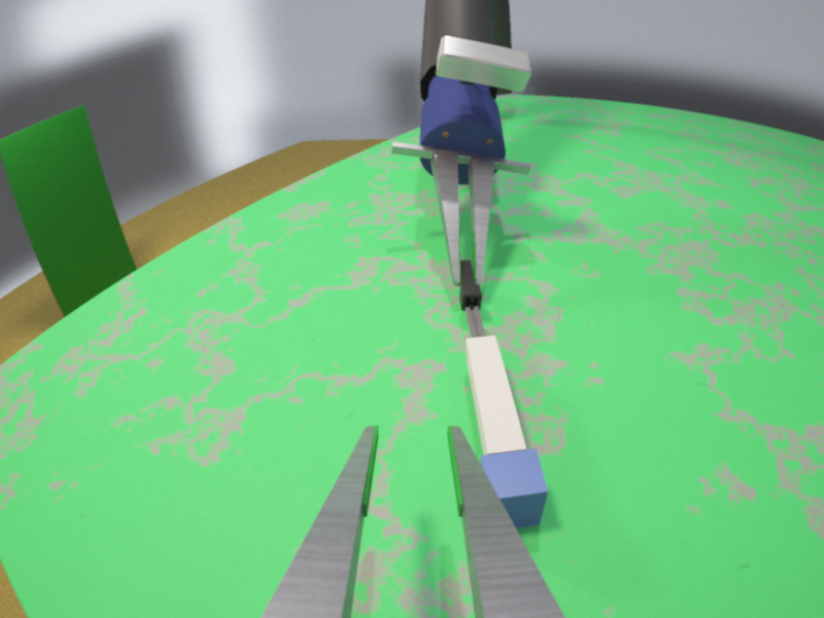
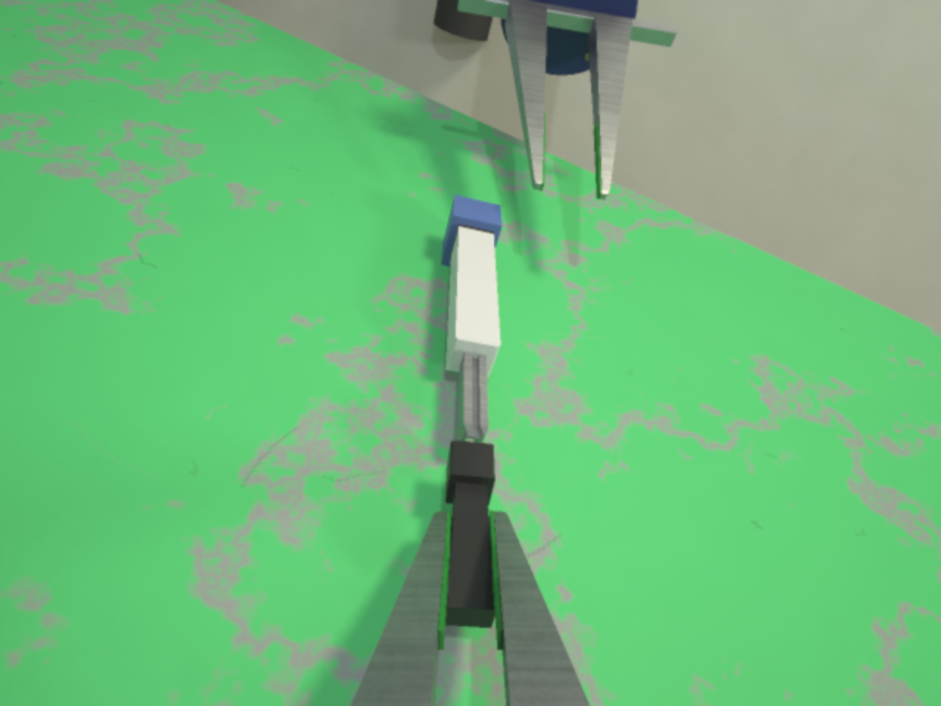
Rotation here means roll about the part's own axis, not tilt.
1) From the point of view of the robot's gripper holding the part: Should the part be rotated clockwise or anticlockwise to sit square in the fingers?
Anticlockwise
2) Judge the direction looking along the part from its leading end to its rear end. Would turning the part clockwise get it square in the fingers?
Yes
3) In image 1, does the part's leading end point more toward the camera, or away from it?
Toward
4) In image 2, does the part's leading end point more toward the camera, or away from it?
Away
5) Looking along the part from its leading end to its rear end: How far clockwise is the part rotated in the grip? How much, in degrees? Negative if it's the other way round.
-8
